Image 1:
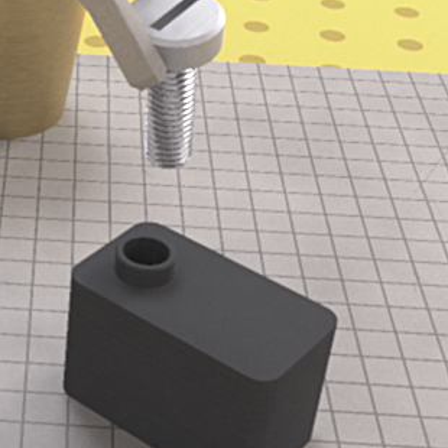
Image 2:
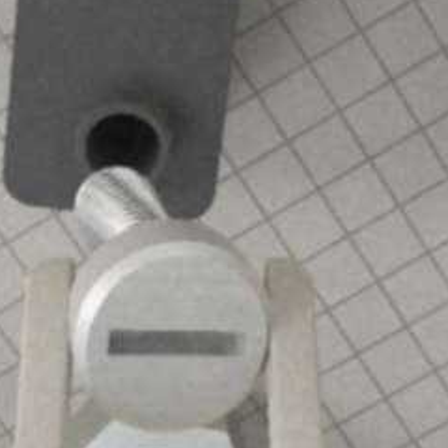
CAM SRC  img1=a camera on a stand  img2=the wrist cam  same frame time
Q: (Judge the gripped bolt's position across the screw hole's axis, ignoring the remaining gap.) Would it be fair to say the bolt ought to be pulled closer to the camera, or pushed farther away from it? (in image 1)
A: pushed
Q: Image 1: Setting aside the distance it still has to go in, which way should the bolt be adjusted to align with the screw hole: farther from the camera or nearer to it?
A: Farther
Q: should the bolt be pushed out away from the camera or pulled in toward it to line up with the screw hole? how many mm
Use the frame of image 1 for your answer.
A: pushed out away from the camera, 1.2 mm
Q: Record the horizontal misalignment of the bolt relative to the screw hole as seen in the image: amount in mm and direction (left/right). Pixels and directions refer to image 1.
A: 2.3 mm right
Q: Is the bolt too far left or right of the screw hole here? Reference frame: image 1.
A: right
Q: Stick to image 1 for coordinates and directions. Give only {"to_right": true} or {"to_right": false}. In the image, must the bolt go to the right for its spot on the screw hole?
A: {"to_right": false}
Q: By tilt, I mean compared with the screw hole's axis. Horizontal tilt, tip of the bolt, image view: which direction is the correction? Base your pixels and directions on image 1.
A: Left
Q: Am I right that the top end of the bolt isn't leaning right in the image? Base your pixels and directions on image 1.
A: Yes
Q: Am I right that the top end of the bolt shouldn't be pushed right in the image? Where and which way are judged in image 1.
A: No
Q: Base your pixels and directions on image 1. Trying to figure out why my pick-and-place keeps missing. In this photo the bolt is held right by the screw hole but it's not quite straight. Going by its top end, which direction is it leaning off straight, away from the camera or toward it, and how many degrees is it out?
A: Toward the camera, 11°
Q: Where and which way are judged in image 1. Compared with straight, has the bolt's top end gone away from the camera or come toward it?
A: Toward
